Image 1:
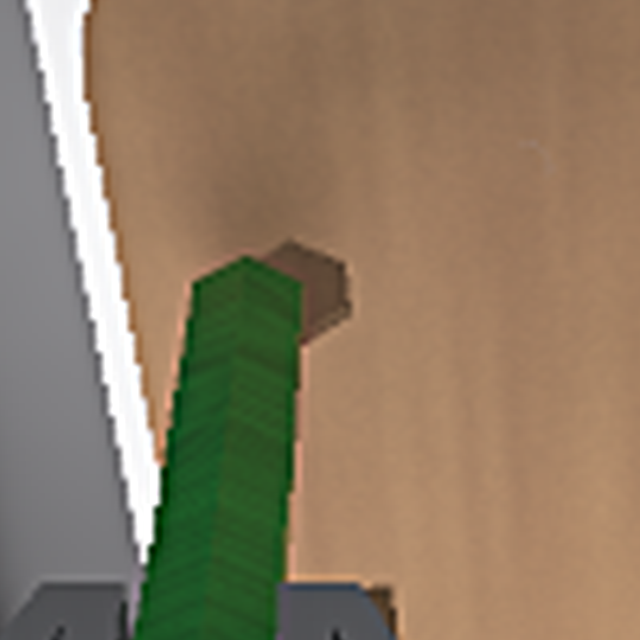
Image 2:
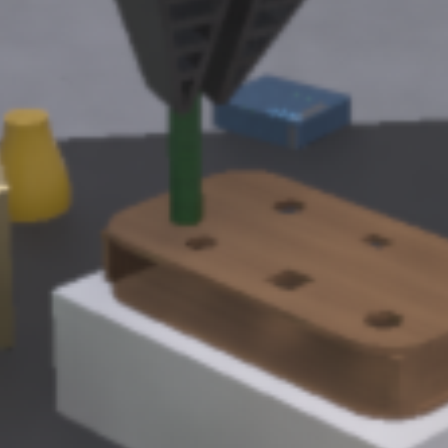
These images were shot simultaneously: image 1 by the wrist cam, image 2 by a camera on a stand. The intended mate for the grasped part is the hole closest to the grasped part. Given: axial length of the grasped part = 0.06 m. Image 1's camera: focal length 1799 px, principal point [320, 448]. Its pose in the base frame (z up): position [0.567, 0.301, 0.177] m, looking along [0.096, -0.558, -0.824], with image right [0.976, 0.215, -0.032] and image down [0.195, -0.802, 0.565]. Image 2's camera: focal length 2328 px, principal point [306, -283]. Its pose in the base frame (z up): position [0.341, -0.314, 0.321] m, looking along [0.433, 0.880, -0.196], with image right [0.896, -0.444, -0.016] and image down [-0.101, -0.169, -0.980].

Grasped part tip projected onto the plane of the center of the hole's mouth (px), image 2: [187, 243]
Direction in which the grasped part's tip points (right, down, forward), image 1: [0.02, -0.56, 0.83]
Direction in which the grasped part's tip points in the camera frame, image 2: [0.01, 0.98, 0.19]
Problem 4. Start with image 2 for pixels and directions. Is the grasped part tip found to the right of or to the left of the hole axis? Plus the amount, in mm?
Left, 4.0 mm
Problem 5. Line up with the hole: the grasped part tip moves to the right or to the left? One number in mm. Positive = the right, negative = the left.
+4.0
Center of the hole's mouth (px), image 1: [296, 294]
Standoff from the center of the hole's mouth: 6.6 mm
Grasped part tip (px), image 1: [248, 309]
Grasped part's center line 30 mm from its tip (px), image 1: [219, 564]
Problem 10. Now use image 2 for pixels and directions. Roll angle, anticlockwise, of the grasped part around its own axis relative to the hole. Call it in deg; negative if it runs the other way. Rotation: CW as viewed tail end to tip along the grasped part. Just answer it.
-6
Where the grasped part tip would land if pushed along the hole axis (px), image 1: [253, 265]
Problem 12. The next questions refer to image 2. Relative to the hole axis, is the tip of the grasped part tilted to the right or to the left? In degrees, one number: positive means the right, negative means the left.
0
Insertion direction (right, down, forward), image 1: [0.03, -0.57, 0.82]
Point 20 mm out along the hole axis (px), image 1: [283, 440]
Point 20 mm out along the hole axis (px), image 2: [200, 174]
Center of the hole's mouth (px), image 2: [201, 243]
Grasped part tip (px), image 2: [186, 220]
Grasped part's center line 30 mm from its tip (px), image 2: [184, 116]
